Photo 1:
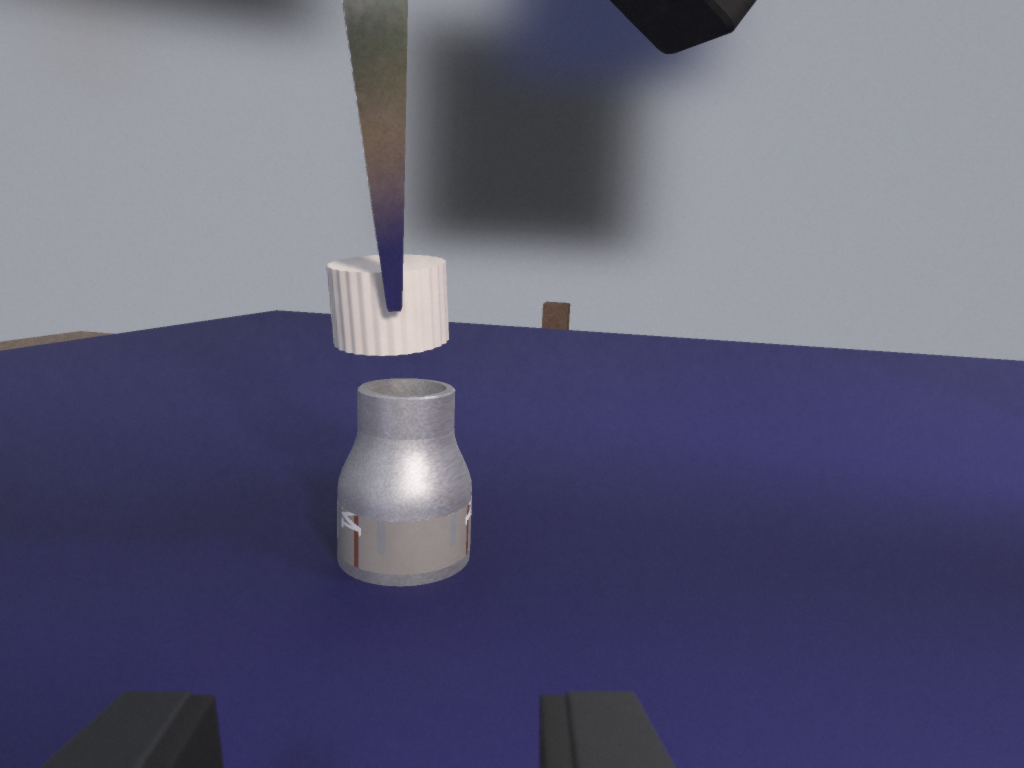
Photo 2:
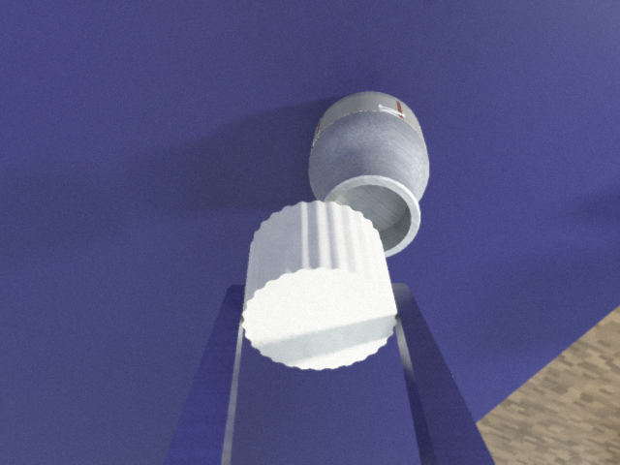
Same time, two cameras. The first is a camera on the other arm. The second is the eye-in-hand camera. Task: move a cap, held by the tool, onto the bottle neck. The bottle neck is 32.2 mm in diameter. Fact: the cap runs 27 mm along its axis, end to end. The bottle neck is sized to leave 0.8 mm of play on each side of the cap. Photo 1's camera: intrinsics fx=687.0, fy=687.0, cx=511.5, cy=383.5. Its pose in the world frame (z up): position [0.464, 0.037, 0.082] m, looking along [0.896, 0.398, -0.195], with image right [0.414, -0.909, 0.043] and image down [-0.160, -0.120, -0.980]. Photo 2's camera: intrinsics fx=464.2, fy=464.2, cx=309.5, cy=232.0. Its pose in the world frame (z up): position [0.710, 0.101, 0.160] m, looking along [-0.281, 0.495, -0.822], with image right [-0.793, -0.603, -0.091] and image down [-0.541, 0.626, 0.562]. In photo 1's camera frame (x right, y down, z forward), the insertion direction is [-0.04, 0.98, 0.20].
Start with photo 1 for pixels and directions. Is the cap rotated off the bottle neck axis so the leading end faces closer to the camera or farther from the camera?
farther
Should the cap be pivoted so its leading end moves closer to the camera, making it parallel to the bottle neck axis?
yes
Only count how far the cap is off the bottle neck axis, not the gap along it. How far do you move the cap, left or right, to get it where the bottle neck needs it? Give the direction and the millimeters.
5.2 mm right
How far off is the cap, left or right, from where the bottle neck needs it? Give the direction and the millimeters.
5.2 mm left
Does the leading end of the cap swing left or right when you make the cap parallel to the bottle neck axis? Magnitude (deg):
left, 4 deg
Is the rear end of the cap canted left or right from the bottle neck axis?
left
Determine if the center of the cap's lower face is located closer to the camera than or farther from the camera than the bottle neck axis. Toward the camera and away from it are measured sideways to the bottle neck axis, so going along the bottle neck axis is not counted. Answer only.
farther
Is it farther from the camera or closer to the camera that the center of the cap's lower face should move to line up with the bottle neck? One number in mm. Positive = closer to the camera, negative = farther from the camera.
15.6
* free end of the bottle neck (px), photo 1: (406, 387)
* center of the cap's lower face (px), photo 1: (392, 339)
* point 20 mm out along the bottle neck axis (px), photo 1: (407, 327)
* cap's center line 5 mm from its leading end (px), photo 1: (391, 326)
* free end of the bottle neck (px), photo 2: (369, 221)
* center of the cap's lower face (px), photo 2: (316, 254)
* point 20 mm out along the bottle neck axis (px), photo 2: (370, 259)
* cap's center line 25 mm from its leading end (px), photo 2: (319, 317)
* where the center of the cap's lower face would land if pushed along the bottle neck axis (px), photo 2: (319, 229)
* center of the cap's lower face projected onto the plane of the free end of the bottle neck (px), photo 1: (391, 378)
